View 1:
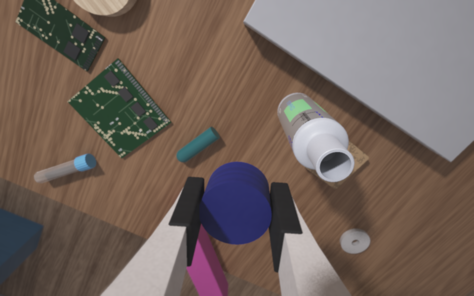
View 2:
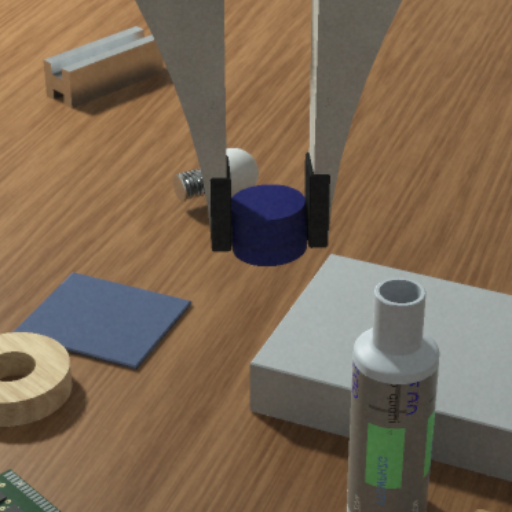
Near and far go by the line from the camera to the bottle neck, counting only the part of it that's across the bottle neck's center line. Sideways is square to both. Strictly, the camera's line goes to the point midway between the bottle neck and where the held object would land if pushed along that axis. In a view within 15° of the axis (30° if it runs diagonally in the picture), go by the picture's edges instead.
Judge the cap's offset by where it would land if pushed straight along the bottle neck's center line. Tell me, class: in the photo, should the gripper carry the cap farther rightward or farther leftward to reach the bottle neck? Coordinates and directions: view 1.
It should carry it farther rightward.

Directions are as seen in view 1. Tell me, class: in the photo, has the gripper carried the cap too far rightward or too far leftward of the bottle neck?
It has carried it too far leftward.

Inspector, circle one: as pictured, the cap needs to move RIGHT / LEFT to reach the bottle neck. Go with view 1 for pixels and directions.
Right

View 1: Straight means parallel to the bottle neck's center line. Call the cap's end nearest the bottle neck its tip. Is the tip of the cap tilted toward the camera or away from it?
away

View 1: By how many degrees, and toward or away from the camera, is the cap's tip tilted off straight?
3 degrees, away from the camera.

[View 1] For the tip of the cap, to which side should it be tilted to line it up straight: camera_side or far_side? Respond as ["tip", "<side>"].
["tip", "camera_side"]
